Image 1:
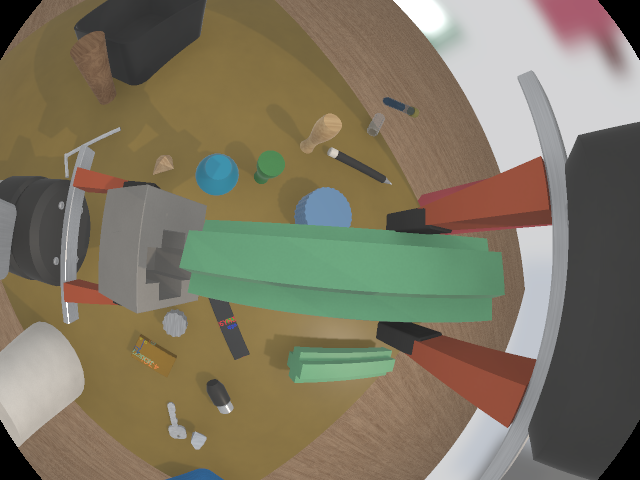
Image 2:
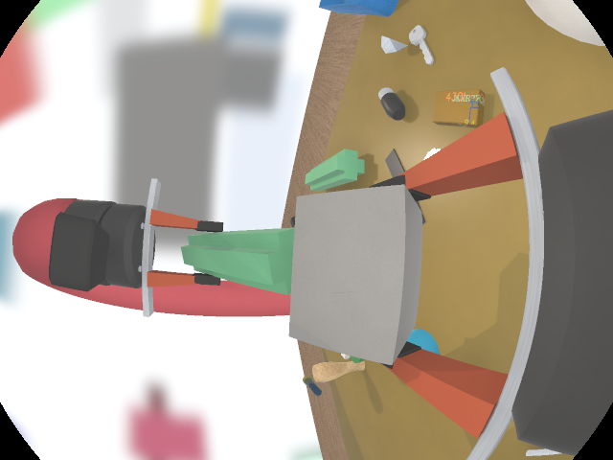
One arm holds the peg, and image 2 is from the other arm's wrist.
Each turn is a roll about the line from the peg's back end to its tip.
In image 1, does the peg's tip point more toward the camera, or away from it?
away
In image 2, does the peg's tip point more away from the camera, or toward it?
toward
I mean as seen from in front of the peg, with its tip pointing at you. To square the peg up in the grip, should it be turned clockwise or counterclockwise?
clockwise
